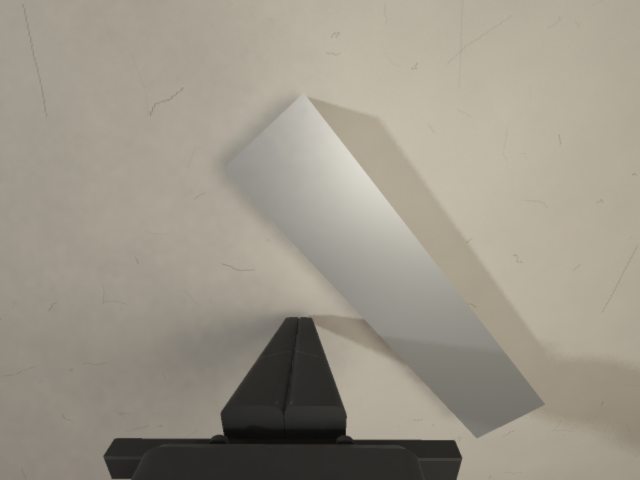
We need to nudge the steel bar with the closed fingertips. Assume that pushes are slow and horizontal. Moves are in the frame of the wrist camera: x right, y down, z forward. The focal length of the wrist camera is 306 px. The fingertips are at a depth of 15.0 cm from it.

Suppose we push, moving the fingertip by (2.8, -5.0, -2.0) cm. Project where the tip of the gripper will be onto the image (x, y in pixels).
(361, 214)

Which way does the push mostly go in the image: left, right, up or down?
up

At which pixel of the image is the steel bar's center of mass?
(405, 294)

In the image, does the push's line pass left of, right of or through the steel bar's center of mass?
Left of it

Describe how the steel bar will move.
It slides, and turns clockwise by about 20° (seen from above).

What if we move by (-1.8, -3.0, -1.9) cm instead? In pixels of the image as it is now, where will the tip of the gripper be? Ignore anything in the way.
(254, 260)

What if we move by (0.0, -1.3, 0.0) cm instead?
(299, 293)

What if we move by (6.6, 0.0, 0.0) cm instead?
(433, 320)

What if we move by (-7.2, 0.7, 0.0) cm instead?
(152, 334)
